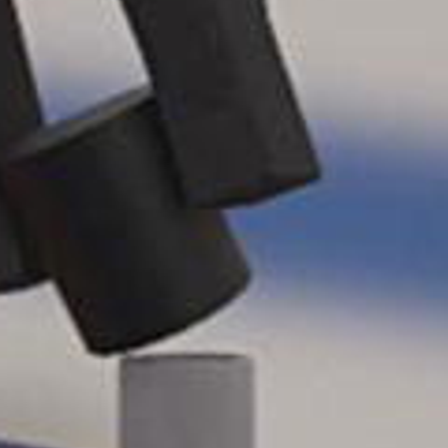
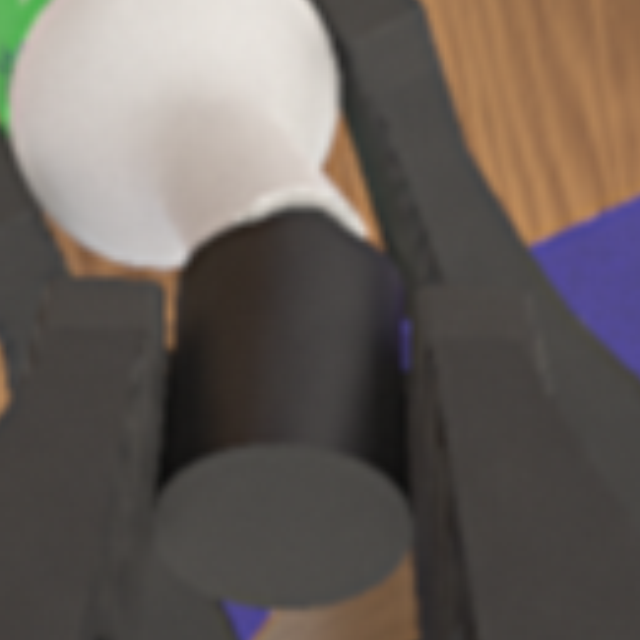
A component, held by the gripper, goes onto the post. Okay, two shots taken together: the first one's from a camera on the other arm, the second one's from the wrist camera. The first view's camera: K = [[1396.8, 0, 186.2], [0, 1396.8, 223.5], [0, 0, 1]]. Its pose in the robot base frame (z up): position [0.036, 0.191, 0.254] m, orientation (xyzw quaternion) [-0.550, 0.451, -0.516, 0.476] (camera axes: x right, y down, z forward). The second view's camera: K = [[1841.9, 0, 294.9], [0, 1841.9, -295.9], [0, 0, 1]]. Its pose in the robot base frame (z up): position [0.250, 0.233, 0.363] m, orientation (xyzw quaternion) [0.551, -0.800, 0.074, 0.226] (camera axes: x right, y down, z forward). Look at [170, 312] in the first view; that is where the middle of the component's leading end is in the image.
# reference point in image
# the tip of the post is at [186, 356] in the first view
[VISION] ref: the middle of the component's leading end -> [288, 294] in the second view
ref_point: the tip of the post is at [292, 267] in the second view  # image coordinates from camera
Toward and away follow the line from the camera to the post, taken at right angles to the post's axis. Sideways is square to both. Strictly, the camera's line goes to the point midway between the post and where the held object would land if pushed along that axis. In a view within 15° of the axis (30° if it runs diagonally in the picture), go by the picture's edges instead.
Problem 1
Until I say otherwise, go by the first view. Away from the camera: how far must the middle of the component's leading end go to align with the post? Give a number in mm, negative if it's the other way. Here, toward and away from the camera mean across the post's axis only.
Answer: -1
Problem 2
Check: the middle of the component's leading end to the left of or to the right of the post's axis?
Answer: left
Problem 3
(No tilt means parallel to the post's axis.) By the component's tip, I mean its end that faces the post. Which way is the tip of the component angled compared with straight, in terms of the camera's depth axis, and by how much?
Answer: Away from the camera, 13.7°
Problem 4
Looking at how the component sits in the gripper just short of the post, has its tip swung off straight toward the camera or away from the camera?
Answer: Its tip has swung 13.7° away from the camera.
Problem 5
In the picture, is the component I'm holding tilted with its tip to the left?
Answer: No
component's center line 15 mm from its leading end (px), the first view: [102, 172]
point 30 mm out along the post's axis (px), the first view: [186, 41]
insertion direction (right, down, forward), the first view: [0.00, 1.00, -0.02]
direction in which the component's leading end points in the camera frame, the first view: [0.42, 0.89, 0.20]
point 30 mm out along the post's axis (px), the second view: [438, 475]
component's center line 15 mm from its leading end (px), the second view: [284, 463]
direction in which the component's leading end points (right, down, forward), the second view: [0.02, -0.51, 0.86]
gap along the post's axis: 4 mm
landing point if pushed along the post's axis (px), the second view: [272, 270]
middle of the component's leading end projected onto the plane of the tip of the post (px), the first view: [170, 356]
